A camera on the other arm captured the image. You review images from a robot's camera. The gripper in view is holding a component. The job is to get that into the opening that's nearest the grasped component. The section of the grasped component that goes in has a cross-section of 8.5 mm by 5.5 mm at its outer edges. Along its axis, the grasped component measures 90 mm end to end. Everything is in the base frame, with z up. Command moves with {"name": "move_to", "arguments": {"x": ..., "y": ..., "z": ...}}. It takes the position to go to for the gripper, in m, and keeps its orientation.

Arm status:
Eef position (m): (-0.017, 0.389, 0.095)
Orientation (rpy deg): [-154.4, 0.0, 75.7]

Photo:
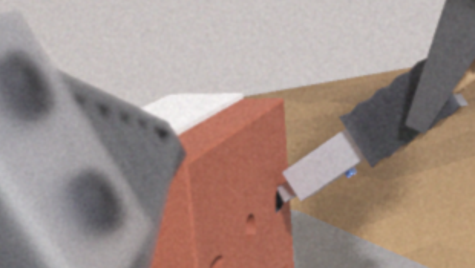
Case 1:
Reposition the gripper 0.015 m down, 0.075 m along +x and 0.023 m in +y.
{"name": "move_to", "arguments": {"x": 0.058, "y": 0.412, "z": 0.080}}
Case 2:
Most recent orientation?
[-154.4, 0.0, 75.7]
